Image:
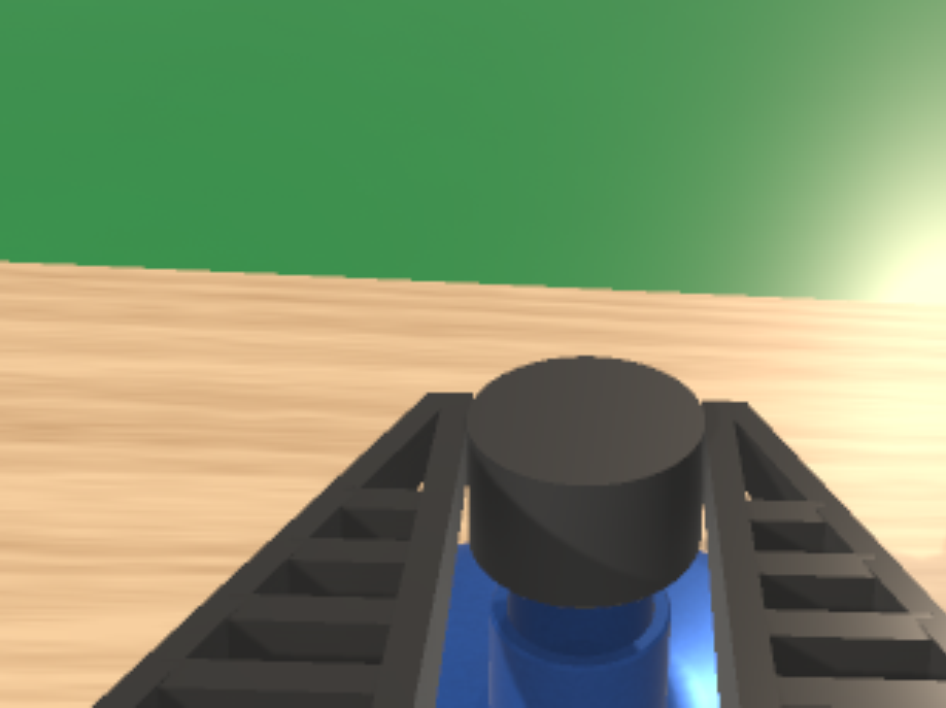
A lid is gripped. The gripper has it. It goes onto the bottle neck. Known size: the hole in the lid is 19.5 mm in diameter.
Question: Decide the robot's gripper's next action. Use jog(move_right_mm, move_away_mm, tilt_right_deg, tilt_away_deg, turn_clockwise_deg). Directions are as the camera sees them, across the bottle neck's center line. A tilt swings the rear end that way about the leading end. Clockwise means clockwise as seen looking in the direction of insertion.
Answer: jog(-0.2, -0.3, 1, -1, 0)
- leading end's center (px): (584, 533)
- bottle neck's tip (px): (580, 603)
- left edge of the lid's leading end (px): (468, 531)
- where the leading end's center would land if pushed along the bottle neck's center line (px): (582, 601)
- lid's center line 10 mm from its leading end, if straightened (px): (587, 444)
